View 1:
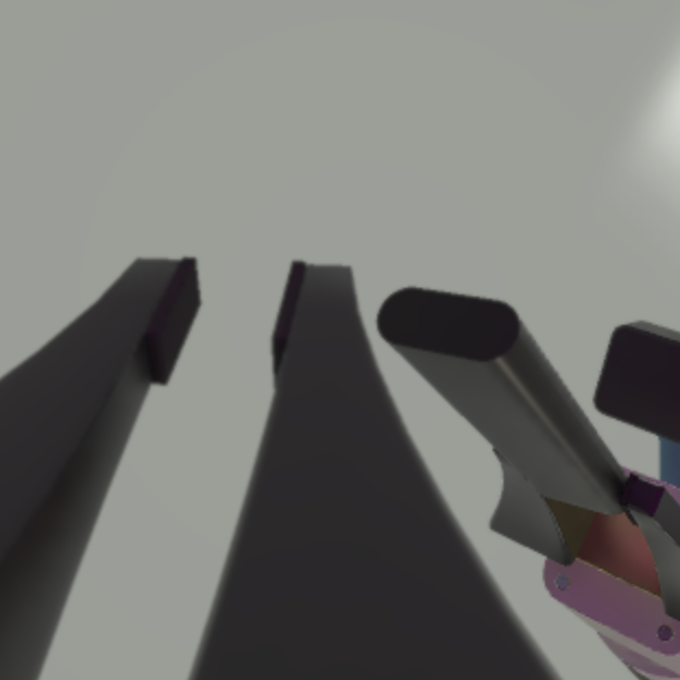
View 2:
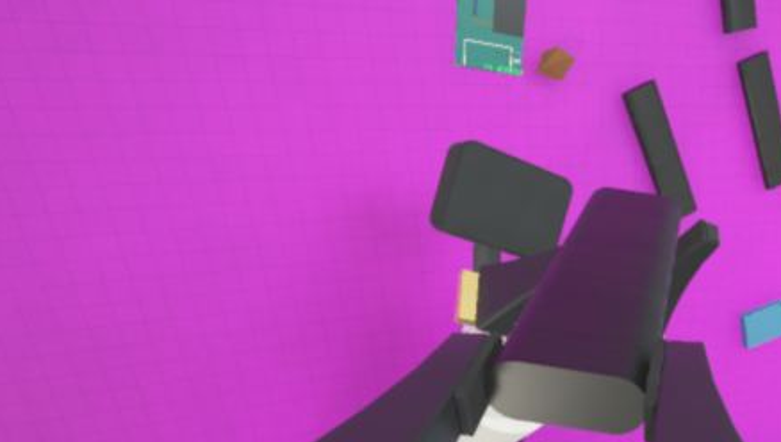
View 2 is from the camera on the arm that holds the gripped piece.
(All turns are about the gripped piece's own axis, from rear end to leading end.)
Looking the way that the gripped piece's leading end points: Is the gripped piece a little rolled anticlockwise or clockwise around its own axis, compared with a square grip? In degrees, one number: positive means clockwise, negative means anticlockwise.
7
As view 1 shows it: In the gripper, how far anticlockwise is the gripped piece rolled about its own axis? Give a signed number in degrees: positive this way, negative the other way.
7
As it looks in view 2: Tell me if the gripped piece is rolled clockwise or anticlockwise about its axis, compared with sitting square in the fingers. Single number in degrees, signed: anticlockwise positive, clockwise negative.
-7
